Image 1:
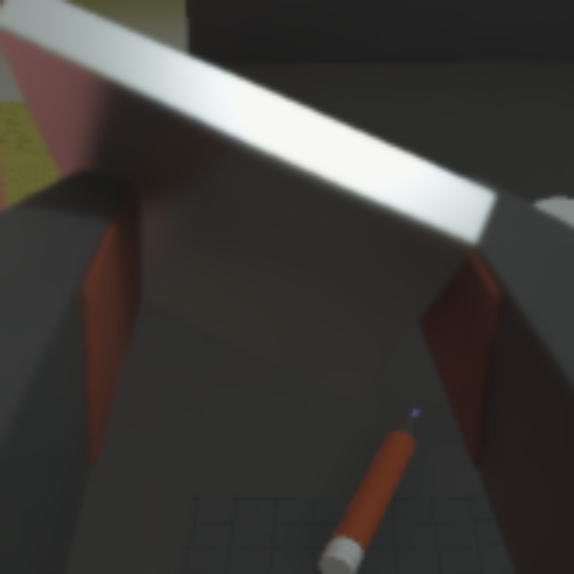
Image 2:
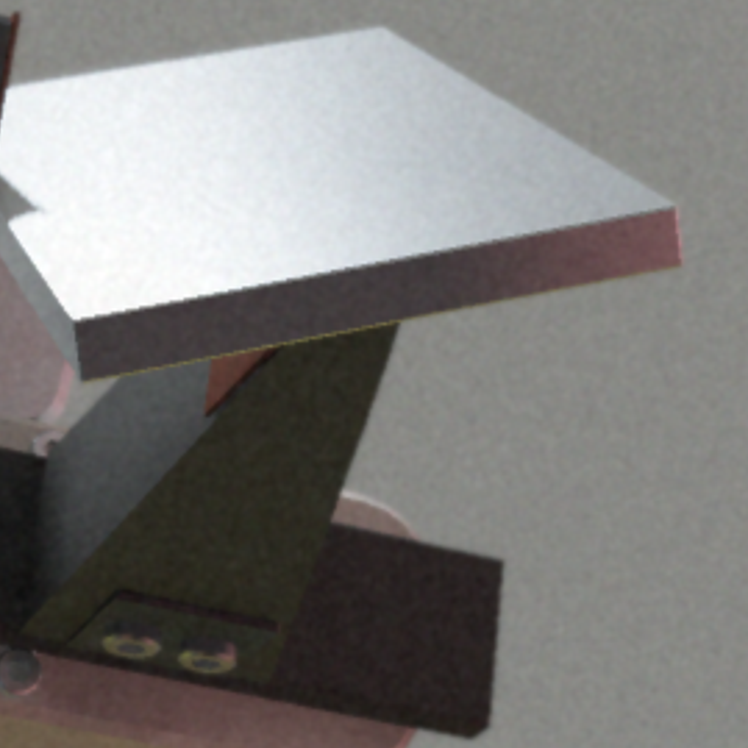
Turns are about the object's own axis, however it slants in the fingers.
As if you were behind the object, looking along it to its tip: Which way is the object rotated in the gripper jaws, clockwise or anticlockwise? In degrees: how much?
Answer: Clockwise, 25°
